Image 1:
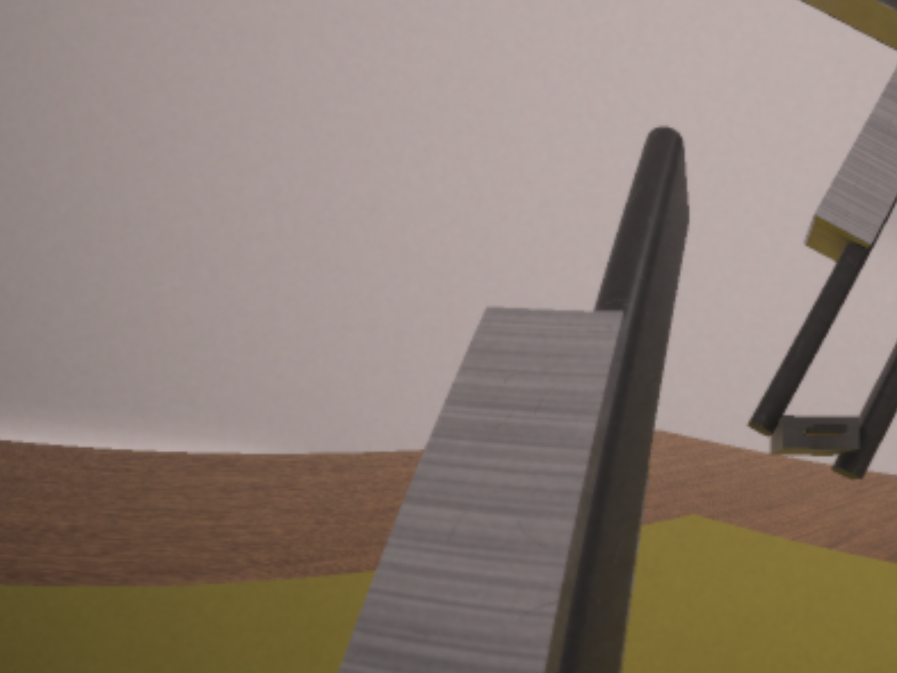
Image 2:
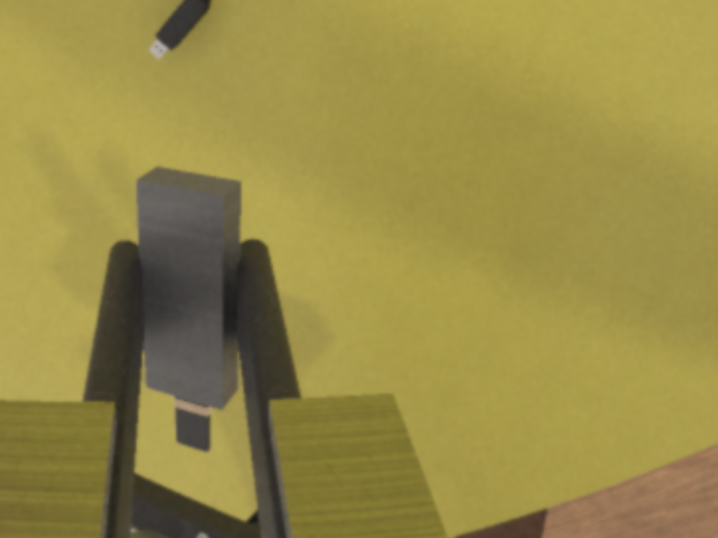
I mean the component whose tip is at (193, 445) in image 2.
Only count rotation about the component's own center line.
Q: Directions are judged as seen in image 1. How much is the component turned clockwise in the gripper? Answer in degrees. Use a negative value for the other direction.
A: -27

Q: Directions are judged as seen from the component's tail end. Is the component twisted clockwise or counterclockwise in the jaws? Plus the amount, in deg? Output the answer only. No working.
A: Clockwise, 27 degrees

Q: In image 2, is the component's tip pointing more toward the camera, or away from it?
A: Away

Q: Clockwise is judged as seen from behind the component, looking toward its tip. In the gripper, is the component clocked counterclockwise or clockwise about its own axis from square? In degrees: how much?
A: Clockwise, 27 degrees
